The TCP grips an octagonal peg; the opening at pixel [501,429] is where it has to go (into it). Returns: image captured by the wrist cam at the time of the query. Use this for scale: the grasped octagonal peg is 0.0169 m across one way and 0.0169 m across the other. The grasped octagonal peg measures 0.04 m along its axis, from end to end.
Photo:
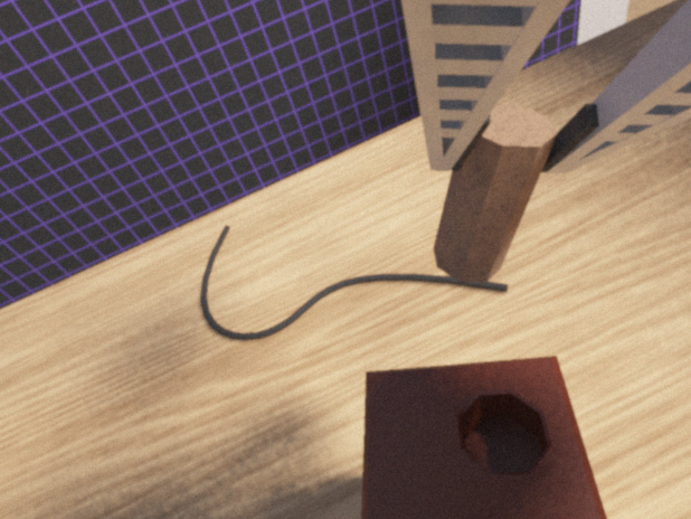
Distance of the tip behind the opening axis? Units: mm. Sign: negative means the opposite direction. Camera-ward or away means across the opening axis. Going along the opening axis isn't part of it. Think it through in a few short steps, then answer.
Tip at [466, 258], opening at [501, 429]
Gap along the axis ≈ 13.0 mm
Pushed straight in, it lands at [470, 288]
Its miss has a component of 140.2 px away from the viewer
Scale that way ≈ 3.47 px/mm
Offset = 140.2 / 3.47 = 40.4 mm
=> 40.4
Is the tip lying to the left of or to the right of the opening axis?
Left
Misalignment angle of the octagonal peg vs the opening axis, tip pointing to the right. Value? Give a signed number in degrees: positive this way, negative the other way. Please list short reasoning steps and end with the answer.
Tip at [466, 258]
30 mm back along its center line: [497, 163]
If it were straight, that would be at [455, 166]
The difference has a component of 42.3 px to the right
At about 4.81 px/mm, that's 42.3 / 4.81 = 8.8 mm
Its top leans asin(8.8 / 30) = 17° that way, so its tip points to the left
=> -17
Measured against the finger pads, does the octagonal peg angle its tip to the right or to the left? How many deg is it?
0°
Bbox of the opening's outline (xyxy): [460, 392, 546, 471]
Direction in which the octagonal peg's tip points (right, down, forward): [-0.02, 0.70, 0.72]
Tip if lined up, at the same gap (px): [500, 403]
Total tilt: 17°
